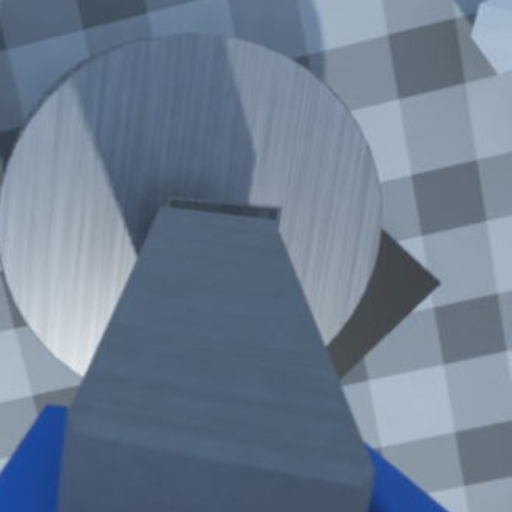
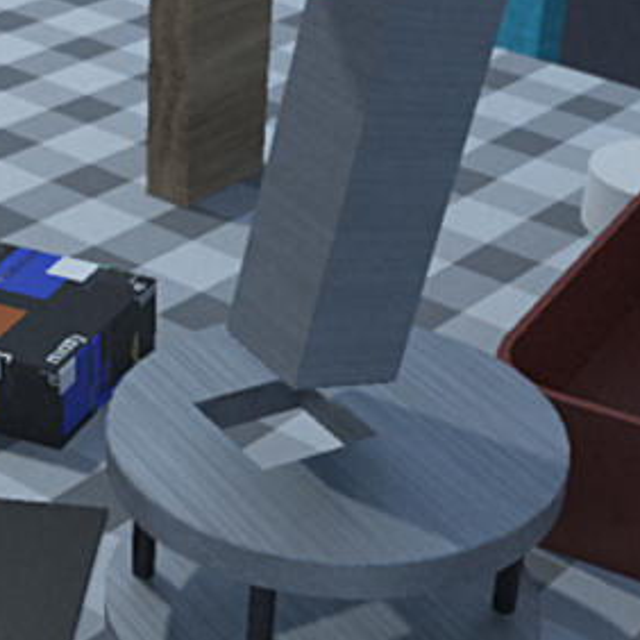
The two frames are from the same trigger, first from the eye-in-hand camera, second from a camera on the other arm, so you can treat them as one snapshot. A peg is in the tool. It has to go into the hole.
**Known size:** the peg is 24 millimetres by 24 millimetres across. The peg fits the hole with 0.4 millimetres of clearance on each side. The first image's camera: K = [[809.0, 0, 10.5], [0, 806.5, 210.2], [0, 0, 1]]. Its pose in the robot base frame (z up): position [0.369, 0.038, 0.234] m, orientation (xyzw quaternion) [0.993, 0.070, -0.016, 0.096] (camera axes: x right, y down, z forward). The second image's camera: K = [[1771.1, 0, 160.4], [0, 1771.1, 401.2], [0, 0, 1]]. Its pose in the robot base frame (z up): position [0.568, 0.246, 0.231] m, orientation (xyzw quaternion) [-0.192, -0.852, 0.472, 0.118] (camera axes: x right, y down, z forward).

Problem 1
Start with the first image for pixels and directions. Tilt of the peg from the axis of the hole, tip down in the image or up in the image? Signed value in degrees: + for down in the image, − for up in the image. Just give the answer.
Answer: 1
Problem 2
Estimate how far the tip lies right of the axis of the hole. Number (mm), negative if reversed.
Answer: -4.3
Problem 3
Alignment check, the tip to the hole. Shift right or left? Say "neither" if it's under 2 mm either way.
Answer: Right
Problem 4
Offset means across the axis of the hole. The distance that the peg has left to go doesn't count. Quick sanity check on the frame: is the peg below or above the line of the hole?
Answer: Above
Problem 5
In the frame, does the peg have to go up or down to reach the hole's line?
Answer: It has to go down in the frame.
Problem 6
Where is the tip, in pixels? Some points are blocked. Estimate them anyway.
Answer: [209, 265]
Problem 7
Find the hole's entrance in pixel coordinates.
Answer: [217, 256]
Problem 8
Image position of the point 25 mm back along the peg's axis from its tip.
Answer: [208, 294]
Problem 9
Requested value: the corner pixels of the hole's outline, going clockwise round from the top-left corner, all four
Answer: [171, 199], [278, 209], [263, 311], [158, 301]
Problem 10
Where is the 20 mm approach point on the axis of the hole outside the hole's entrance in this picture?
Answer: [237, 279]
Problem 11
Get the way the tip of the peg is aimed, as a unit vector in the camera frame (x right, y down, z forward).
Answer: [0.25, -0.16, 0.96]
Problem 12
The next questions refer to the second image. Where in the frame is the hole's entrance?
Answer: [284, 419]
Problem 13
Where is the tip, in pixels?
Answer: [308, 359]
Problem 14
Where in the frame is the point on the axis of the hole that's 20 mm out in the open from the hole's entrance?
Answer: [290, 329]
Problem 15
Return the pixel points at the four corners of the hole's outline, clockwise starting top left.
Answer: [196, 404], [302, 374], [373, 433], [263, 467]
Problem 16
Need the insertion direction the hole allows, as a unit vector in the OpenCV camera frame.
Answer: [-0.02, 0.85, 0.53]
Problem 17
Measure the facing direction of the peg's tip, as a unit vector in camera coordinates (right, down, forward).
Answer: [-0.20, 0.88, 0.44]
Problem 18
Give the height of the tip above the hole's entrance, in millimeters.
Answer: 12.4
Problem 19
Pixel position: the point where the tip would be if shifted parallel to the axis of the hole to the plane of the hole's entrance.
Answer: [304, 414]
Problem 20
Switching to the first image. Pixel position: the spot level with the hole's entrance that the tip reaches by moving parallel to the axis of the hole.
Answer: [199, 252]
